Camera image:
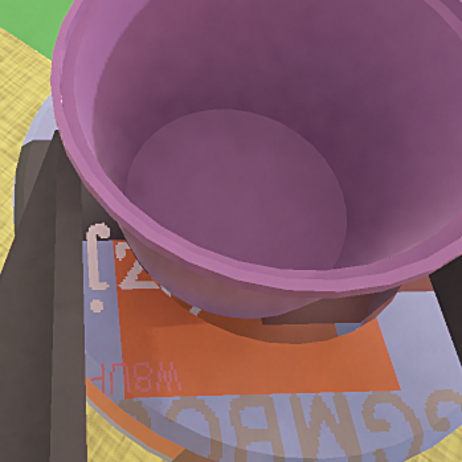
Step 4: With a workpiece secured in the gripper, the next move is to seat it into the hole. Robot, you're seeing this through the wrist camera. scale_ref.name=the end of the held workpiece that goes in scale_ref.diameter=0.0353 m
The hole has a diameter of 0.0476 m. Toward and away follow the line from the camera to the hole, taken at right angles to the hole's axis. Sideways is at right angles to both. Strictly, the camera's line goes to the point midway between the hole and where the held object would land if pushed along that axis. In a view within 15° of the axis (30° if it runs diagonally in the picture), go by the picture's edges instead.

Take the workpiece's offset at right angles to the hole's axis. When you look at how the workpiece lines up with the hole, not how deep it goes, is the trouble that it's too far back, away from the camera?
No
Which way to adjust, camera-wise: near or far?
Far.
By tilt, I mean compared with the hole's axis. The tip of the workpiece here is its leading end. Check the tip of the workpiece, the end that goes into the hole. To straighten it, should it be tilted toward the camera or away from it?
Toward the camera
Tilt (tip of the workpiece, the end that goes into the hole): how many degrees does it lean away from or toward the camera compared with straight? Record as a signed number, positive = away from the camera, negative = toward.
4.9°
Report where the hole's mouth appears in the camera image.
[258, 190]
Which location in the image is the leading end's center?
[231, 201]
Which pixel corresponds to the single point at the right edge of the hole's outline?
[409, 266]
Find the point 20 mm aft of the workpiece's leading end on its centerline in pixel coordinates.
[251, 136]
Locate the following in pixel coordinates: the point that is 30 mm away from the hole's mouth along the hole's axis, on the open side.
[318, 73]
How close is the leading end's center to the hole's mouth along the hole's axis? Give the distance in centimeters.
0.2 cm
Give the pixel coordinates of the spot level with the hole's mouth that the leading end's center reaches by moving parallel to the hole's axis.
[228, 207]
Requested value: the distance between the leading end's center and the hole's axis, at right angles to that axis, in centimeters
0.6 cm
